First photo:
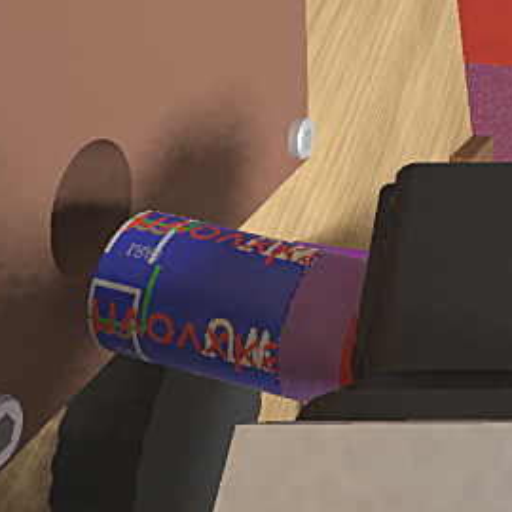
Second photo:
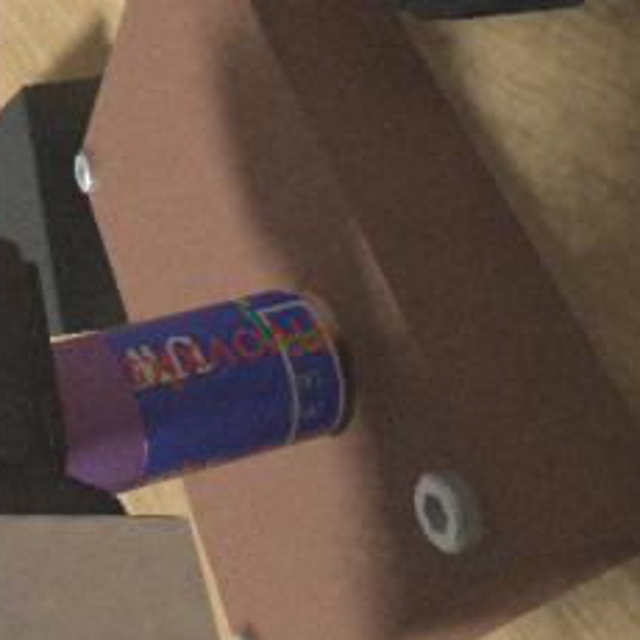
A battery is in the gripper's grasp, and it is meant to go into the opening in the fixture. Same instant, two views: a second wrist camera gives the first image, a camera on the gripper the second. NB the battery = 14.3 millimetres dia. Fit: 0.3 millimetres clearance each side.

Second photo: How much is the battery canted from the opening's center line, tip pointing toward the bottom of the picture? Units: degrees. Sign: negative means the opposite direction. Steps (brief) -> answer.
Tip at (299,361)
20 mm back along its center line: (112,409)
If it were straight, that would be at (101,392)
The difference has a component of 19.1 px toward the bottom of the picture
At about 11.2 px/mm, that's 19.1 / 11.2 = 1.7 mm
Its tail end leans asin(1.7 / 20) = 5° that way, so its tip points toward the top of the picture
=> -5
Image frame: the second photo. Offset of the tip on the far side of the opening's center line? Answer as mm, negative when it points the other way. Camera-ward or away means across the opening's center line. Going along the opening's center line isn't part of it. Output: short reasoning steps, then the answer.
The second photo: tip at (299,361), opening at (315,362)
The first photo: tip at (131,279), opening at (93,210)
Let g be the gap along the axis, d the offset away from the second photo's camera, and s the offset downward in the second photo
s ≈ -0.3 mm
In the second photo it looks 1.5 mm out along the axis: 0.9 g + 0.44 d = 1.5
In the first photo it looks 6.4 mm across the axis (down is positive): -0.99 d + 0.12 s = 6.4
Solving: g = 4.8 mm, d = -6.5 mm
=> -6.5
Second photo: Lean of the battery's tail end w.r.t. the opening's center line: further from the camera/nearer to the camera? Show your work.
If it were straight, the battery would be seen about 64° from end-on
It's seen about 59° from end-on
Its tail end leans 64 - 59 = 5° nearer to the camera, so its tip points further from the camera
=> Nearer
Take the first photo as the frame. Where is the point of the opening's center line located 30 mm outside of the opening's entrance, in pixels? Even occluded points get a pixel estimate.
(375,241)
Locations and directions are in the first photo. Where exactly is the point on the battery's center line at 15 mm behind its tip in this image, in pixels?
(263,312)
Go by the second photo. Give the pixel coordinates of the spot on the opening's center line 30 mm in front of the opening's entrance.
(33,406)
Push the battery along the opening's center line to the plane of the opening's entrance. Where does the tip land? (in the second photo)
(345,354)
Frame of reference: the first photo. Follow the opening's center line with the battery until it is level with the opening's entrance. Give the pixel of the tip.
(87,274)
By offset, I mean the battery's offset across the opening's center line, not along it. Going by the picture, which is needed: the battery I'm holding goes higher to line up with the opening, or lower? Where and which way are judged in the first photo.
higher
